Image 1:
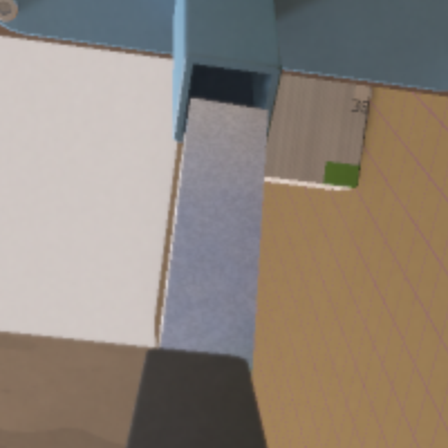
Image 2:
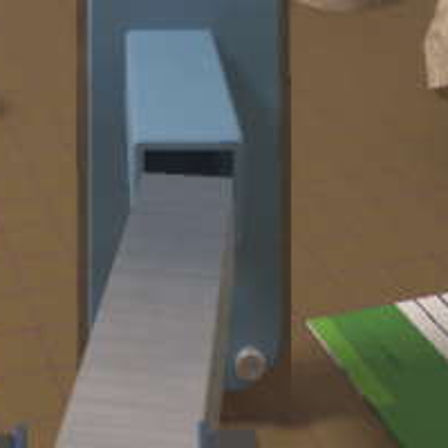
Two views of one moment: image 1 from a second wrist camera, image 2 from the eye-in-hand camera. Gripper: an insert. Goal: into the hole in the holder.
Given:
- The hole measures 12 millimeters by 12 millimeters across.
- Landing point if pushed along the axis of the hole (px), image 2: (183, 192)
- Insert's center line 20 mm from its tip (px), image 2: (171, 305)
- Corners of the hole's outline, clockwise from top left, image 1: (192, 63), (272, 74), (257, 144), (181, 135)
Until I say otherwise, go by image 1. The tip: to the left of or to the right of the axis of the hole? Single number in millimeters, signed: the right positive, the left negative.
-0.6
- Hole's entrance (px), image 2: (188, 195)
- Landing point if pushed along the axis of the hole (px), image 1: (222, 108)
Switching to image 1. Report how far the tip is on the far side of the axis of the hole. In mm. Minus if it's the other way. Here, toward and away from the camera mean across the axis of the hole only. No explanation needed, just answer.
0.6
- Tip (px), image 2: (188, 221)
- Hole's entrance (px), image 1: (226, 105)
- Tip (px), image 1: (223, 134)
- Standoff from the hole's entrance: 7.3 mm
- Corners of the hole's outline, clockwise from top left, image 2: (143, 150), (234, 149), (234, 240), (143, 241)
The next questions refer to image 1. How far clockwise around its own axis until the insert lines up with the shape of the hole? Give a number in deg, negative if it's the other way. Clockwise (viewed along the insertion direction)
0.5
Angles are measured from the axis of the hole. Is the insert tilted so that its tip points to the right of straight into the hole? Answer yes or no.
yes
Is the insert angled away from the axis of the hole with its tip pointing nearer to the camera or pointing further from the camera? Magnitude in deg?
Nearer, 8.7°
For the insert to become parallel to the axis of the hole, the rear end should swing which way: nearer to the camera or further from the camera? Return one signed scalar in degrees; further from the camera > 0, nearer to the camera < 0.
-8.7
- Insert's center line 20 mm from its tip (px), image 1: (214, 229)
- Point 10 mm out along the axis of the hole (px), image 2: (195, 236)
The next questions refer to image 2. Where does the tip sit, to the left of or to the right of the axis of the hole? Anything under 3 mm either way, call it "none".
none
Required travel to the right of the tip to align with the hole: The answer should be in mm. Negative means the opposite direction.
0.6
